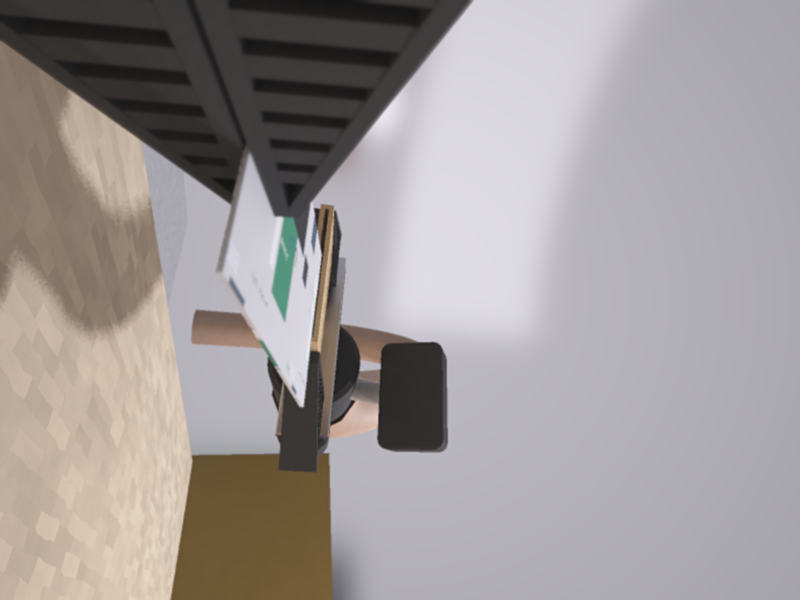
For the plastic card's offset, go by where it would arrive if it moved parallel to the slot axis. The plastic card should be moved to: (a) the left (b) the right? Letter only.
b

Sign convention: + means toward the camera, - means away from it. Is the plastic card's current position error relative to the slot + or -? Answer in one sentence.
The error is +.

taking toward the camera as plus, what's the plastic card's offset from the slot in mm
+25.4 mm

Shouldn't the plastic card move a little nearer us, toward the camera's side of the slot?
No

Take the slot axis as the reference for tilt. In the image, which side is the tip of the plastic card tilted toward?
Right
